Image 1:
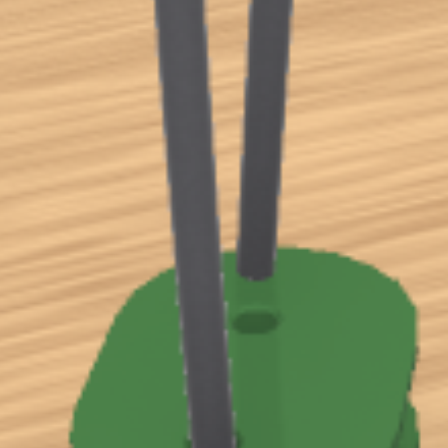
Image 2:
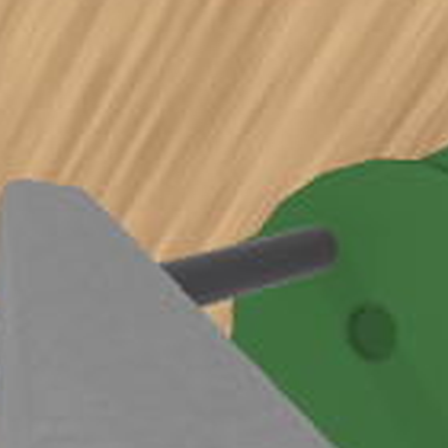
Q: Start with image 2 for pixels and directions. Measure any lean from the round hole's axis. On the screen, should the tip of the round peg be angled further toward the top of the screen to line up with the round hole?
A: No
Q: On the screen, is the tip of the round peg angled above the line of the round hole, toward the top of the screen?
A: Yes
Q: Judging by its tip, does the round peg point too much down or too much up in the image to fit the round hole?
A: up
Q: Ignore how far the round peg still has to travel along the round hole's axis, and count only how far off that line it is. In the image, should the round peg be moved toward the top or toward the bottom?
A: Bottom
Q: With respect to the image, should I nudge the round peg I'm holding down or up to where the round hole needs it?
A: down
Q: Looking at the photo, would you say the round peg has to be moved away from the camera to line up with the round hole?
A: No
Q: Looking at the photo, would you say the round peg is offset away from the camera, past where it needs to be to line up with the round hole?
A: Yes
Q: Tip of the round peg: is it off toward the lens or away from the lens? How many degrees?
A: Away from the lens, 7.2°
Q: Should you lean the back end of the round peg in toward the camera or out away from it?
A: away
